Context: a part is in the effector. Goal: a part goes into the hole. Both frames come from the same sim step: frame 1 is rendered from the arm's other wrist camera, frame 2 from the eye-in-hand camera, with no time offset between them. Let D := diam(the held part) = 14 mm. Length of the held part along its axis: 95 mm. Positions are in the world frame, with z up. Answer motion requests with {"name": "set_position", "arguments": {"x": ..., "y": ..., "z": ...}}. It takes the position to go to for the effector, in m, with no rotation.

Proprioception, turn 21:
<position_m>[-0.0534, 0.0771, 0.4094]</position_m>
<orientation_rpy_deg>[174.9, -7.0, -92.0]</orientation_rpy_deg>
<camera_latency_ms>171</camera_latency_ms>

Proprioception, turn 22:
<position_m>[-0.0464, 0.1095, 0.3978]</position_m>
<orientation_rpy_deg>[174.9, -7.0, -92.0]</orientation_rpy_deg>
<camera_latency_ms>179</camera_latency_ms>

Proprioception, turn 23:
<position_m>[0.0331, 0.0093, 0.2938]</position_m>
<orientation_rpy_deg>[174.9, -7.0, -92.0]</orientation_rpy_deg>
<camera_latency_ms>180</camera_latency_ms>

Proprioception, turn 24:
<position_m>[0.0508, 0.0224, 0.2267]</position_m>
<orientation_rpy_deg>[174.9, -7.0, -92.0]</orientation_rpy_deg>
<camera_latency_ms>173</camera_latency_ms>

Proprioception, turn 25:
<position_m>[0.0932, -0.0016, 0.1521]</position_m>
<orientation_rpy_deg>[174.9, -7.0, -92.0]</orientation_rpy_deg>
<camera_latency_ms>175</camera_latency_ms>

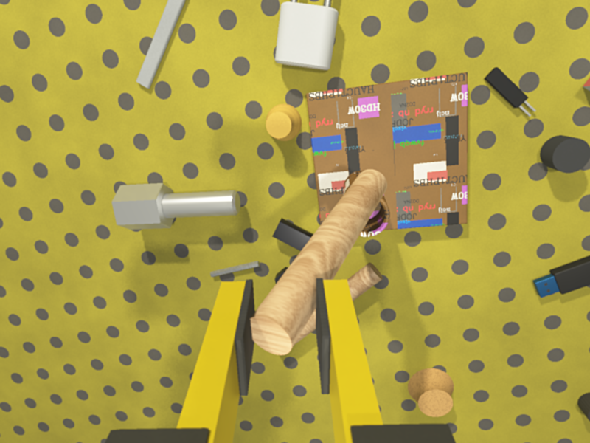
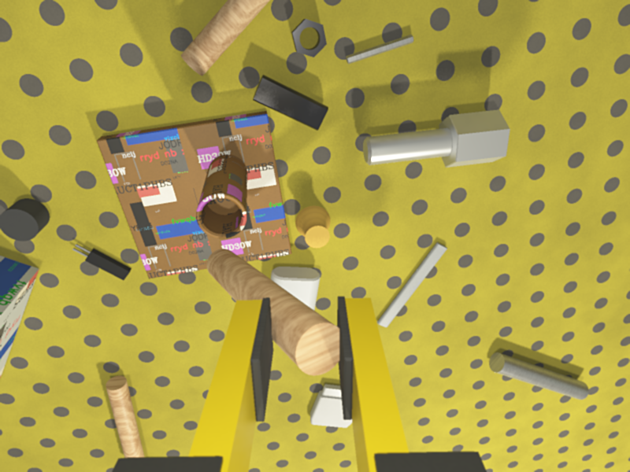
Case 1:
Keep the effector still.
{"name": "set_position", "arguments": {"x": 0.0932, "y": -0.0016, "z": 0.1521}}
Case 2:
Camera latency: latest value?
175 ms
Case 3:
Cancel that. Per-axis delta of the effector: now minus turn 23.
[0.0601, -0.0109, -0.1417]
